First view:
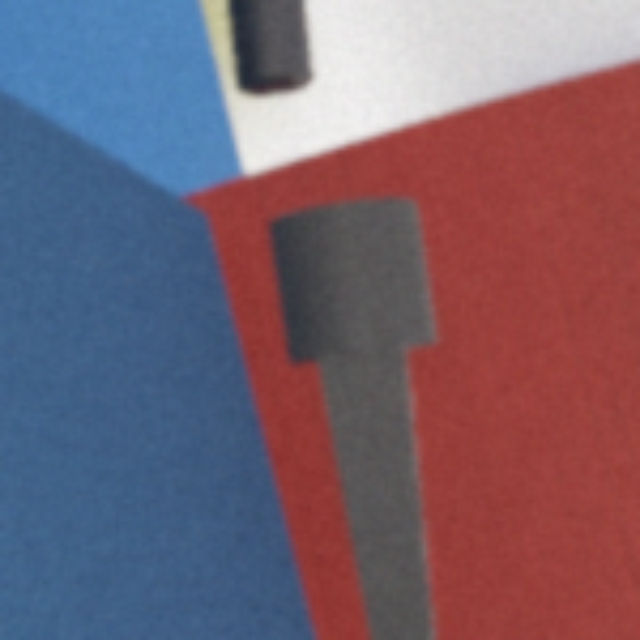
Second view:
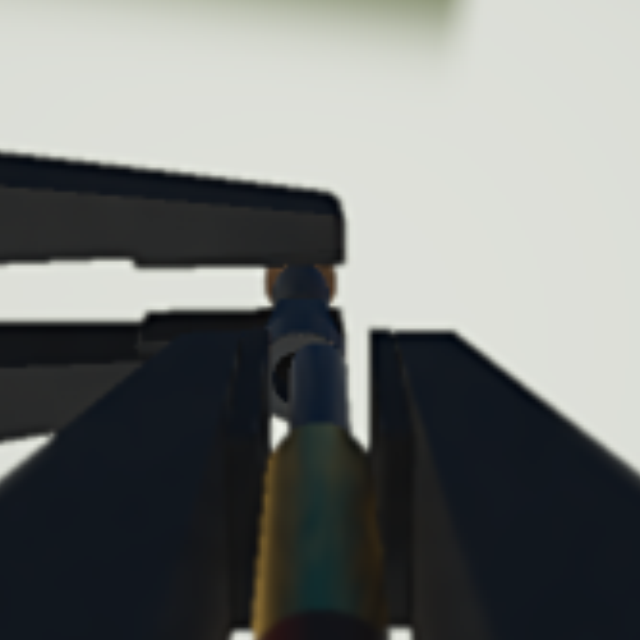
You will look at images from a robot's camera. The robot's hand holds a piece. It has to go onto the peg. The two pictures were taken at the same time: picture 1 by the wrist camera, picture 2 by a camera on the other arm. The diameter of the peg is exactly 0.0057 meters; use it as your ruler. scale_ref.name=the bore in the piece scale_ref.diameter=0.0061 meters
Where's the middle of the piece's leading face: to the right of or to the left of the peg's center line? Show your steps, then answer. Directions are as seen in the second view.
Leading end at [300, 378], peg at [318, 368]
Gap along the axis ≈ 9.6 mm
Pushed straight on, it lands at [299, 405]
Its miss has a component of 18.3 px left
Scale that way ≈ 10.02 px/mm
Offset = 18.3 / 10.02 = 1.8 mm
=> left
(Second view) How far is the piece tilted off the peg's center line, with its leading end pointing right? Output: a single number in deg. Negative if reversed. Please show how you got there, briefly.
Leading end at [300, 378]
50 mm back along its center line: [300, 291]
If it were straight, that would be at [304, 280]
The difference has a component of 3.1 px left
At about 7.19 px/mm, that's 3.1 / 7.19 = 0.4 mm
Its back end leans asin(0.4 / 50) = 0° that way
=> 0
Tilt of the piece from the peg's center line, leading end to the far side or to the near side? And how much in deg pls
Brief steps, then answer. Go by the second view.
Leading end at [300, 378]
50 mm back along its center line: [300, 291]
If it were straight, that would be at [304, 280]
The difference has a component of 11.7 px to the far side
At about 7.02 px/mm, that's 11.7 / 7.02 = 1.7 mm
Its back end leans asin(1.7 / 50) = 2° that way, so its leading end points to the near side
=> near side, 2 degrees
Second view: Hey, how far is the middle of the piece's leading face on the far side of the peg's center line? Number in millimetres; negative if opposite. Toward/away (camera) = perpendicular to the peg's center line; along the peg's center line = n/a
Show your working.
The second view: leading end at [300, 378], peg at [318, 368]
The first view: leading end at [342, 210], peg at [275, 90]
Let g be the gap along the axis, d the offset away from the second view's camera, and s the offset to the right in the second view
s ≈ -1.8 mm
In the second view it looks -1.1 mm out along the axis: 0.27 g - 0.96 d - 0.02 s = -1.1
In the first view it looks 9.0 mm out along the axis: 0.98 g - 0.02 d + 0.19 s = 9.0
Solving: g = 9.6 mm, d = 3.9 mm
=> 3.9
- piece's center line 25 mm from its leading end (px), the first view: [393, 563]
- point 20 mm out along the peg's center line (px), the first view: [306, 364]
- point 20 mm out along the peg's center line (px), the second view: [318, 321]
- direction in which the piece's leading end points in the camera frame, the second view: [0.01, 0.21, -0.98]
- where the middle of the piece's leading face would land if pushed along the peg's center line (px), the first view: [327, 78]
